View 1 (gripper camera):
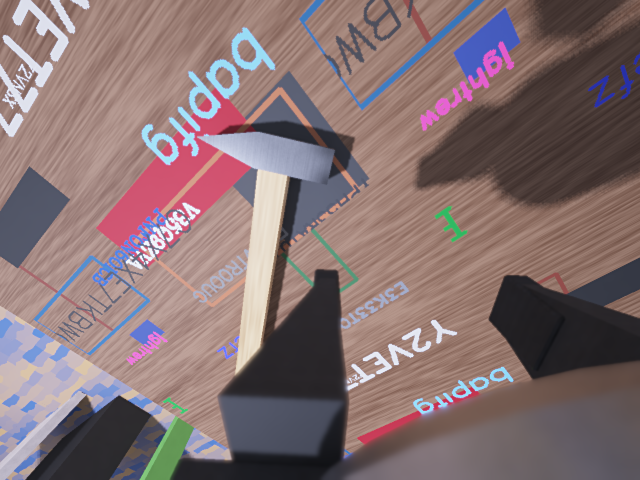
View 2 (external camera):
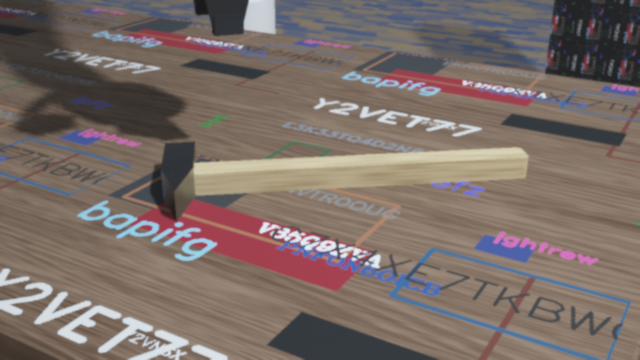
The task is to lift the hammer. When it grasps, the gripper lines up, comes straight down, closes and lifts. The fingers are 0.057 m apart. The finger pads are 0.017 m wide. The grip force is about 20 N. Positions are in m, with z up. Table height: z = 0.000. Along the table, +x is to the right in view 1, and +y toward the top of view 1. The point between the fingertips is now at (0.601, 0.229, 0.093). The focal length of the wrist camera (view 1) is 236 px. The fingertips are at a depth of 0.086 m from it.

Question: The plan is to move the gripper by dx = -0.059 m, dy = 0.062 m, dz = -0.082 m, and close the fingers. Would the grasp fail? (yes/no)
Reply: yes

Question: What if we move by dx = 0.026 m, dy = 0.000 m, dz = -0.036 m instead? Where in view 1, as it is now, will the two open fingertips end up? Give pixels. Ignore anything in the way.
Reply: (386, 252) and (501, 255)

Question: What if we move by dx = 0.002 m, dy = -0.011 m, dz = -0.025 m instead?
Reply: (338, 281) and (456, 285)
